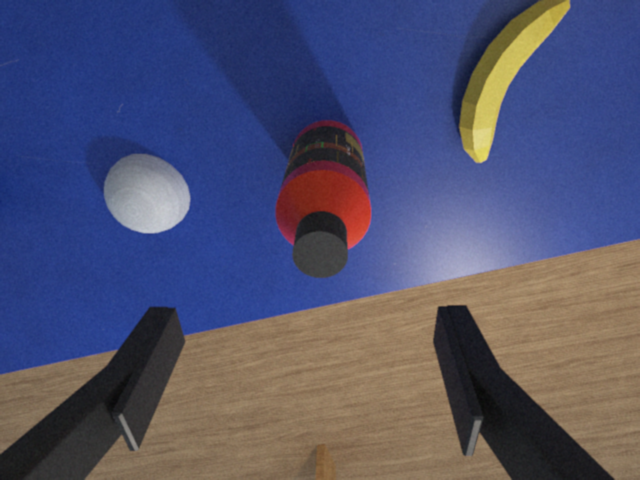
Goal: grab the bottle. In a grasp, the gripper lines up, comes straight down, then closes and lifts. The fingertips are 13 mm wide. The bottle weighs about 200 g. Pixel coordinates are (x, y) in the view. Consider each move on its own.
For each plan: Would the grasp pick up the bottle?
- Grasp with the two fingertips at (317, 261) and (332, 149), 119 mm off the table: Yes.
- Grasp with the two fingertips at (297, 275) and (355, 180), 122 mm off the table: Yes.
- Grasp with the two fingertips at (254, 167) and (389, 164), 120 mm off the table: No.
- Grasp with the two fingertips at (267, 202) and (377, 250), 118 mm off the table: Yes.
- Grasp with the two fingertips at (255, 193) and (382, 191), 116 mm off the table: No.
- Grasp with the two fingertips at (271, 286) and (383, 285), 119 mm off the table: No.
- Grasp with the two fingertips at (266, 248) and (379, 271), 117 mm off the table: No.
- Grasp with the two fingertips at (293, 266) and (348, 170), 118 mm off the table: Yes.
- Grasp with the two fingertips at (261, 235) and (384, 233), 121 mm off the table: Yes.
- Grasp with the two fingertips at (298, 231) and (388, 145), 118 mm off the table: No.
